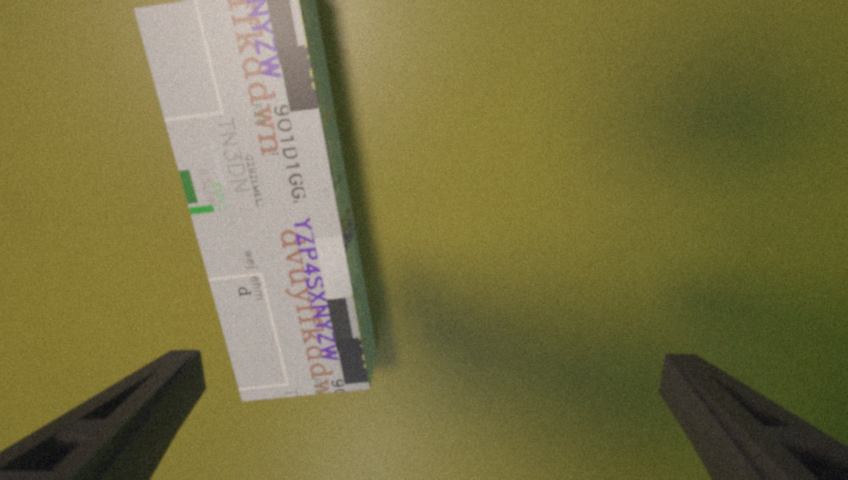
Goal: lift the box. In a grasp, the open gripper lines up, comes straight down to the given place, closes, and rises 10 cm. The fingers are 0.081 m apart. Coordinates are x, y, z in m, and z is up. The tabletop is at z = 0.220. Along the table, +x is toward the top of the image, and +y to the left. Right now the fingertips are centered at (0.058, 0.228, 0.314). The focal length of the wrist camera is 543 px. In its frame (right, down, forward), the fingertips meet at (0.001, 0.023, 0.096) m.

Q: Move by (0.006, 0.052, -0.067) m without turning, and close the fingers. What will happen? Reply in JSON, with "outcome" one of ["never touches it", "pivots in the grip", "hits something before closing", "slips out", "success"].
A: {"outcome": "never touches it"}

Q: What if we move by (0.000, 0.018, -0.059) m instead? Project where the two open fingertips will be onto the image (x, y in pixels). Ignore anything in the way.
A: (223, 252) and (512, 254)
